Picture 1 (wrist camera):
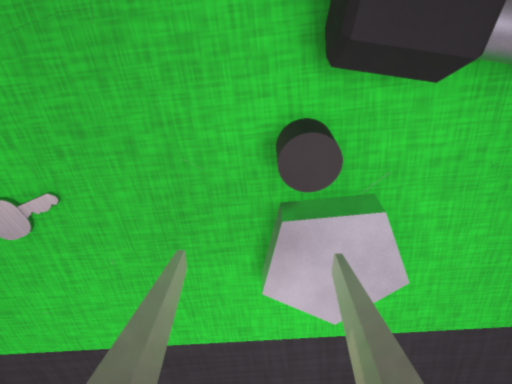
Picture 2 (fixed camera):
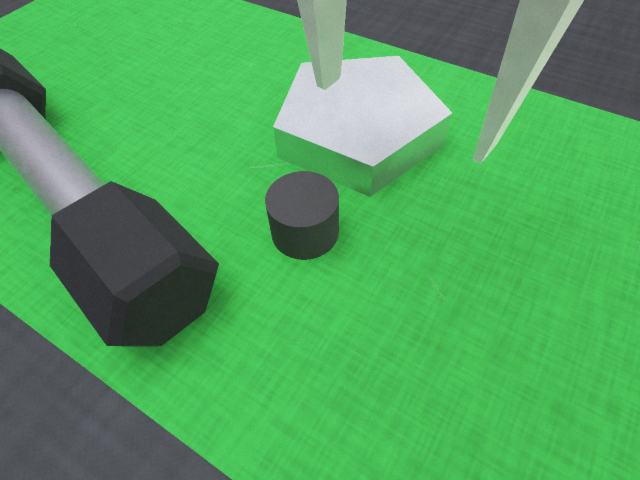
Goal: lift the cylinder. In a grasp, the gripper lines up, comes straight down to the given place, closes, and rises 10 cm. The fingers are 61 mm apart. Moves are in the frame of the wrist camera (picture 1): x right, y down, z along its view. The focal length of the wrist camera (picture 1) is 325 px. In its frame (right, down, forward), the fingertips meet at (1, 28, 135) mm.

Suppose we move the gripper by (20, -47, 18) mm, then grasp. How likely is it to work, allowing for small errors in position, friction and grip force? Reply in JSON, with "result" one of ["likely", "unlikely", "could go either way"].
{"result": "likely"}
